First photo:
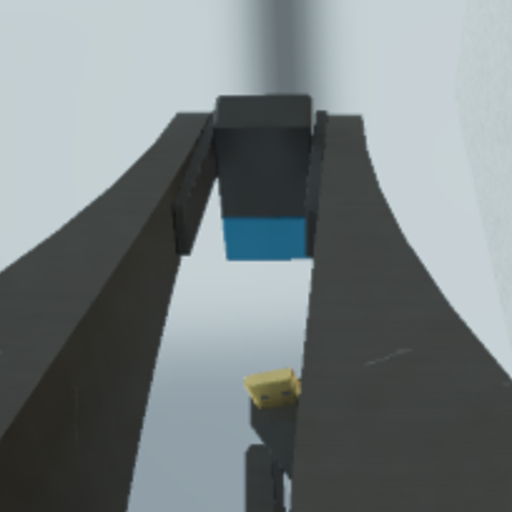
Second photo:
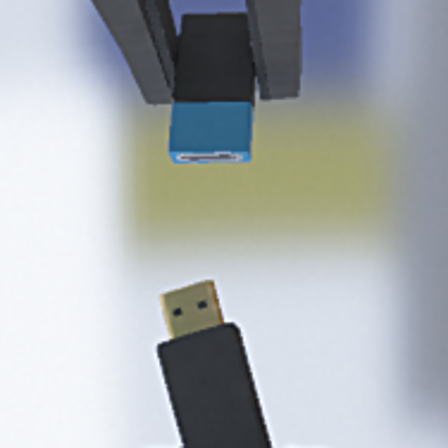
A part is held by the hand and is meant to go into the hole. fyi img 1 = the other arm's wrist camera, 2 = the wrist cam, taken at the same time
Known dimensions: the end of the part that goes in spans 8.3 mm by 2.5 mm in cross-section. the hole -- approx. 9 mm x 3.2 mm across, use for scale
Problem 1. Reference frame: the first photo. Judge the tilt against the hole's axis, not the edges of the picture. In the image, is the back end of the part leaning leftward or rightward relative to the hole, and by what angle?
Rightward, 16°

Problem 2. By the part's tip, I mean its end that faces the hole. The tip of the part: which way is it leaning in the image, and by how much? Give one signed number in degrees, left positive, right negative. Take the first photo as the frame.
16°

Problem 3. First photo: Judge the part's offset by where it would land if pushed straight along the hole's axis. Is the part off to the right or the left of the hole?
It's off to the left.

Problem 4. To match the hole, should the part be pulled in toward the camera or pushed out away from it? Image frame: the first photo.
Pushed out

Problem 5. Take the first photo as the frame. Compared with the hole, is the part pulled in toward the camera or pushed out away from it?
Pulled in
